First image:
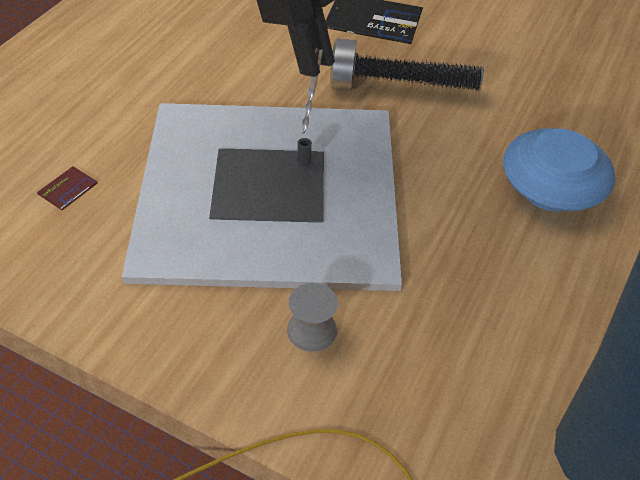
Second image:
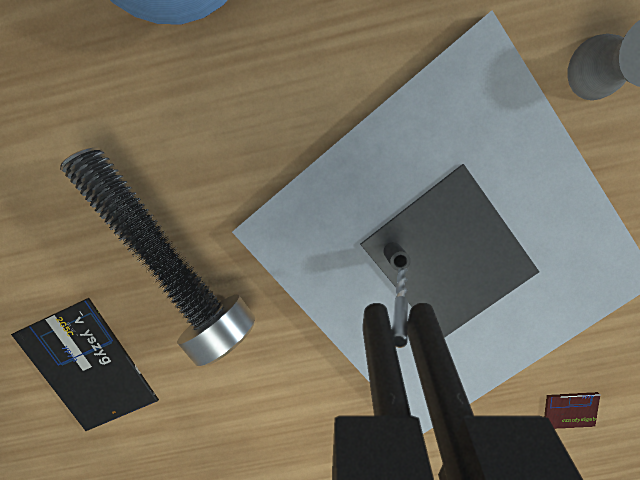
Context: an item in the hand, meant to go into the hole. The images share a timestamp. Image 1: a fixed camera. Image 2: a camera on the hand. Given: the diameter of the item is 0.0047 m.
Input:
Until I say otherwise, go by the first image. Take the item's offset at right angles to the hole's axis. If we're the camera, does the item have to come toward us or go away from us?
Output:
toward us
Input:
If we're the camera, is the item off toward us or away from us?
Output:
away from us
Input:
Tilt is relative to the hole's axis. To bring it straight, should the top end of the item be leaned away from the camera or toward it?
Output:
Lean it 12 degrees toward the camera.
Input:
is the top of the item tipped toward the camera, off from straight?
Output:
no
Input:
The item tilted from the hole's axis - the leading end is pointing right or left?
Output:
Left
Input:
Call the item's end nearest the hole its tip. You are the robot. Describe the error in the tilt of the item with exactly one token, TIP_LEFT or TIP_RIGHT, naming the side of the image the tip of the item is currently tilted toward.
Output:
TIP_LEFT
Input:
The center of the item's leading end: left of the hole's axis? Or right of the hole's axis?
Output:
Left
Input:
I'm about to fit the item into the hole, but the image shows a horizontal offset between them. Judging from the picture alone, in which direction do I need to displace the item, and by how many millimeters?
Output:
Right, 0.9 mm.
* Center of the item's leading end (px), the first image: x=303, y=132
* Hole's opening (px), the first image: x=304, y=142
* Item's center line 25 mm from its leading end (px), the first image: x=309, y=99
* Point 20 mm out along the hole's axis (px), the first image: x=305, y=120
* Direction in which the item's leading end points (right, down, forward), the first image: [-0.18, 0.77, 0.61]
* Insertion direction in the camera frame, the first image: [-0.03, 0.64, 0.77]
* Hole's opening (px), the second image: x=400, y=261
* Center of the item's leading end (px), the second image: x=402, y=270
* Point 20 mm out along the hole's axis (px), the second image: x=411, y=276
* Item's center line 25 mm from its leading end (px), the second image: x=401, y=292
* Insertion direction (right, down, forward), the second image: [0.00, -0.25, 0.97]
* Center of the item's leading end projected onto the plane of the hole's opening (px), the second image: x=398, y=264
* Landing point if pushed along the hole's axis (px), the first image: x=303, y=141
